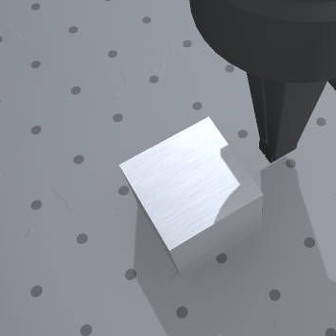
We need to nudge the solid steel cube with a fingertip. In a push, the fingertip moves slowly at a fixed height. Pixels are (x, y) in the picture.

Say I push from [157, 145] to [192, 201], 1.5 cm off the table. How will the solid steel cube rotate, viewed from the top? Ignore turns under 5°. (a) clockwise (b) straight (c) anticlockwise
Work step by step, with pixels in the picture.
In the picture, it goes mostly down.
The center of mass is at [194, 199]. Projected to the push's height, it's at [196, 206].
The push's line passes through the center of mass.
Pushing down, through the center of mass, slides it with almost no turn.
Answer: b
